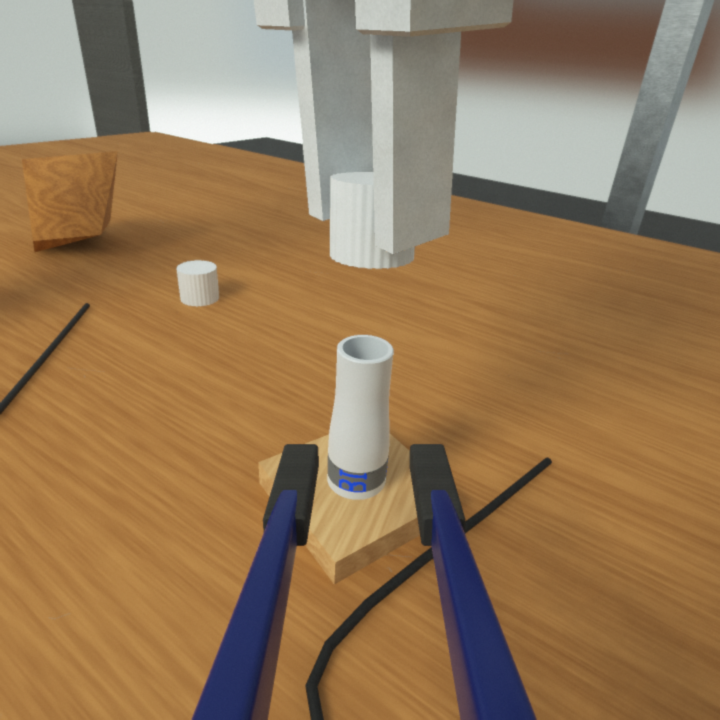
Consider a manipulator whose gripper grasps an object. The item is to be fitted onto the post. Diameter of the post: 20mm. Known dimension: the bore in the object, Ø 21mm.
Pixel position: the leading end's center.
(371, 255)
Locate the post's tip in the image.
(365, 347)
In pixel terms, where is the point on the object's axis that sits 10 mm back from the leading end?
(373, 224)
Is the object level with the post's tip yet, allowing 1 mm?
No
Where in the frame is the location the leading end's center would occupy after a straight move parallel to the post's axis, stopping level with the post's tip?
(365, 347)
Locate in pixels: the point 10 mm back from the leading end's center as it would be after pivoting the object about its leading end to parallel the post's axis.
(373, 225)
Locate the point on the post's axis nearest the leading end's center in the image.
(371, 255)
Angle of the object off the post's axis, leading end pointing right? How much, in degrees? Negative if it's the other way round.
1
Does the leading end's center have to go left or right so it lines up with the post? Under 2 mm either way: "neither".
neither
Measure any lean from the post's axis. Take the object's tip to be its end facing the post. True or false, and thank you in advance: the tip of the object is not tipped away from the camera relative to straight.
True
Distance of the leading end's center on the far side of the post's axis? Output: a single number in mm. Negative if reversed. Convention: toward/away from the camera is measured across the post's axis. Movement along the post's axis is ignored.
0.0
